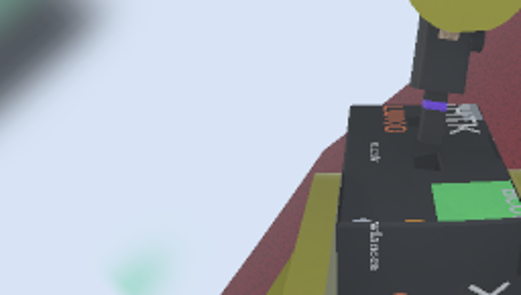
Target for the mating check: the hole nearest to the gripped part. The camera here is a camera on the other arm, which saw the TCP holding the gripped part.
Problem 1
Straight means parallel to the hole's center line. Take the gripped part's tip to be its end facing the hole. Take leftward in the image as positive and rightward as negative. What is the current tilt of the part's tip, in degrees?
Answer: 6.6°
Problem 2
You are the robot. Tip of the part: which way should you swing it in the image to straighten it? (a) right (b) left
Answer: a
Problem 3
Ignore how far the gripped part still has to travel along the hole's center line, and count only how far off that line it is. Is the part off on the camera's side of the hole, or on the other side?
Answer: the other side
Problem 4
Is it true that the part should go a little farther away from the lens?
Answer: No
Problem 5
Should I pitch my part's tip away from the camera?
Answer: Yes.
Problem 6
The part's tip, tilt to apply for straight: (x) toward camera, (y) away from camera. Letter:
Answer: y
